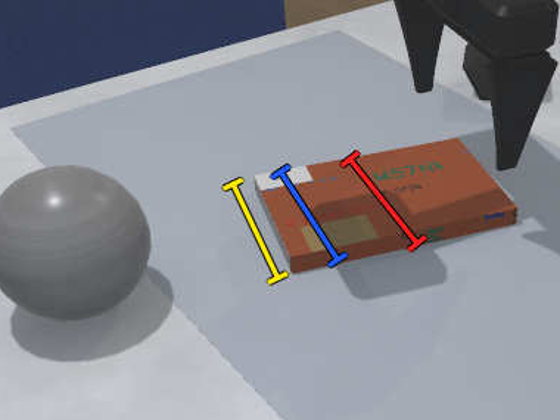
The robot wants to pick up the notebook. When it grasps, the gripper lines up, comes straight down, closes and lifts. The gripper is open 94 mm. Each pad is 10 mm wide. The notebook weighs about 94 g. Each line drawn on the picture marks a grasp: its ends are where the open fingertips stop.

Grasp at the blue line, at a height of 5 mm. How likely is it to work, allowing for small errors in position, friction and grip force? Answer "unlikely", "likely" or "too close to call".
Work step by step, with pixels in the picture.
Open fingertips: (280, 171) and (337, 259)
Way in: clear.
The fingers overlap it by 6 mm from their tips.
Width at the pads: 82 mm
Once gripped, the pads press on it about 5° from head-on.
Weight: about 94 g
Center of mass: (382, 199), 43 mm horizontally from the middle of where it's gripped
The pads can hold that.
Answer: likely
